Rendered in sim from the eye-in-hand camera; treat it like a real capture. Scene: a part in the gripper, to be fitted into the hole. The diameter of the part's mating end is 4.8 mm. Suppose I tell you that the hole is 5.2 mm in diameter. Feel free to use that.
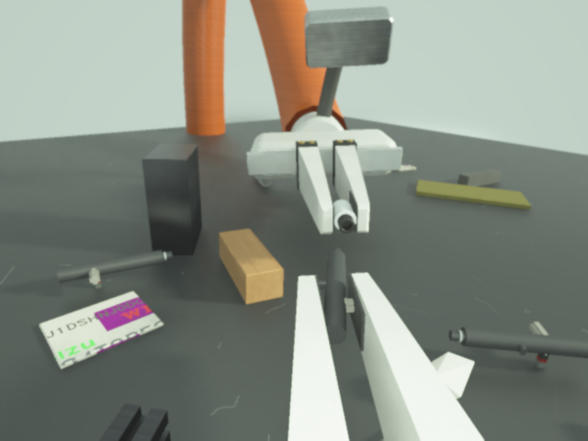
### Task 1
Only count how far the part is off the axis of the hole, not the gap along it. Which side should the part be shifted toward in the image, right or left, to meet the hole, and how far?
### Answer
Right, 8.6 mm
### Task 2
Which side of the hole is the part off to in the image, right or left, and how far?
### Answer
Left, 8.6 mm
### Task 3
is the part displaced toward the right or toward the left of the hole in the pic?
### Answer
toward the left
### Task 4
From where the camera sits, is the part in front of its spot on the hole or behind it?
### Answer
behind
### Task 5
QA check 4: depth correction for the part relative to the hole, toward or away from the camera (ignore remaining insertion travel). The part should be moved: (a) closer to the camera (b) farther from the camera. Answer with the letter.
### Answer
a
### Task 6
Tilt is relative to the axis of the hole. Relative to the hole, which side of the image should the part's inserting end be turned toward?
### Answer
Left
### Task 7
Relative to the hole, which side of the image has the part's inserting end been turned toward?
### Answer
Right
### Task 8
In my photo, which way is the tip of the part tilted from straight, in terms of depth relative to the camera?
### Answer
Away from the camera
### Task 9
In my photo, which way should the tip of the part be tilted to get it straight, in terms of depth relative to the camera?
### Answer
Toward the camera
